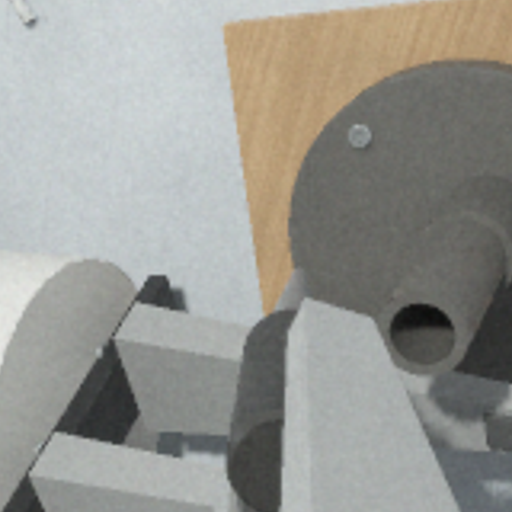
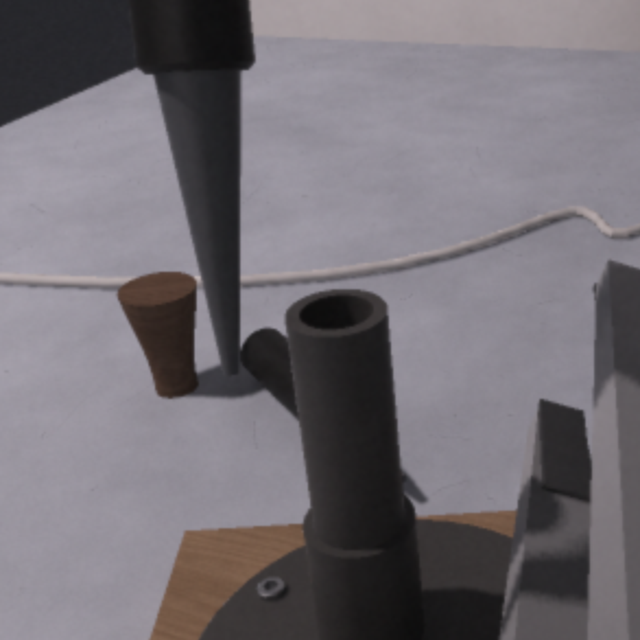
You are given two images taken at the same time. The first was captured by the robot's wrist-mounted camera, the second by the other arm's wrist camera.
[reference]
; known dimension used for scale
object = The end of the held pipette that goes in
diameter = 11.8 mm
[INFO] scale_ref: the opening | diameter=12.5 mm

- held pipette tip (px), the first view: (298, 273)
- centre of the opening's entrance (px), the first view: (422, 334)
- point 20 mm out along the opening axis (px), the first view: (398, 376)
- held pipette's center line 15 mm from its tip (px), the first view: (296, 298)
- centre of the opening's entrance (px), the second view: (336, 311)
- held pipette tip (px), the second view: (231, 373)
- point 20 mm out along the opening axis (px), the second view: (324, 200)
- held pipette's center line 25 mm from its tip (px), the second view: (212, 203)
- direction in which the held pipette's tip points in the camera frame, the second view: [0.05, 0.98, 0.20]
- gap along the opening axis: 2 mm
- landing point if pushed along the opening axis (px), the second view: (233, 385)
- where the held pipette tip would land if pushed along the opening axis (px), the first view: (301, 269)

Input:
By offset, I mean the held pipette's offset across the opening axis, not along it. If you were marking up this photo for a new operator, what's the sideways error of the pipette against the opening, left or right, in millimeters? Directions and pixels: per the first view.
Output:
Left, 24 mm

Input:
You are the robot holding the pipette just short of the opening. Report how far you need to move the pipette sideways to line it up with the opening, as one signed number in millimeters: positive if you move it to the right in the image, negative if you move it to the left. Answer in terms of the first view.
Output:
+24 mm

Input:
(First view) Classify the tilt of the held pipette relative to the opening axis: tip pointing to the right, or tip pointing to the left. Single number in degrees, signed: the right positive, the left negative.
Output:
-15

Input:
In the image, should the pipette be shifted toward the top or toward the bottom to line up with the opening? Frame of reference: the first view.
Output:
Toward the bottom

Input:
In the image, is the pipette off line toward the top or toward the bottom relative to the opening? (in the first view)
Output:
Toward the top

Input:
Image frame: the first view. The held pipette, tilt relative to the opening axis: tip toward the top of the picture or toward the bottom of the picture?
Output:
down

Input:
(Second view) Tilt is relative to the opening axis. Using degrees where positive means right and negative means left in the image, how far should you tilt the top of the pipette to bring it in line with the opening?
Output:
-2°

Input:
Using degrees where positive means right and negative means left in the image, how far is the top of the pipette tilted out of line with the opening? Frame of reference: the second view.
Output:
2°
